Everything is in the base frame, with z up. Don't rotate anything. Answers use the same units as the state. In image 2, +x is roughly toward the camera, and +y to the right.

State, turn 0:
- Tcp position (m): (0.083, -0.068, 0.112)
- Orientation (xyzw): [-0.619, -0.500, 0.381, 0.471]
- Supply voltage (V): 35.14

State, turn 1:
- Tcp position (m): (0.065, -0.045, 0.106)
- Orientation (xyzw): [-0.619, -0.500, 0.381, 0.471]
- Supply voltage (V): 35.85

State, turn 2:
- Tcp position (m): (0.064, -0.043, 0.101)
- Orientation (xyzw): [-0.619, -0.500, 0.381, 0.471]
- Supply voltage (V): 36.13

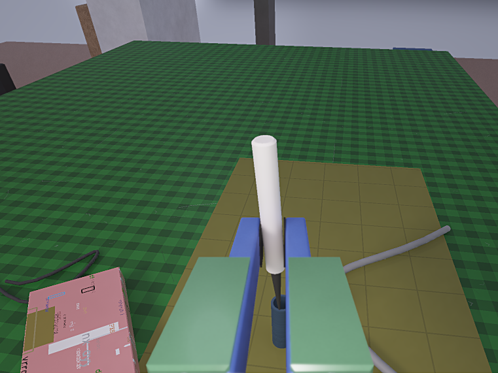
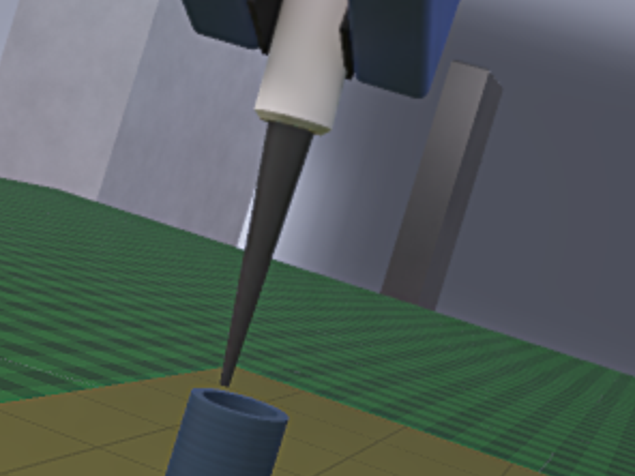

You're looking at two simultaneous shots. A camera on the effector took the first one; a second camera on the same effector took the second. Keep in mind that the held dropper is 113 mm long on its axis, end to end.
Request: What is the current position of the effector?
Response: (0.064, -0.043, 0.101)
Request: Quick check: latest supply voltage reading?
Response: 36.13 V
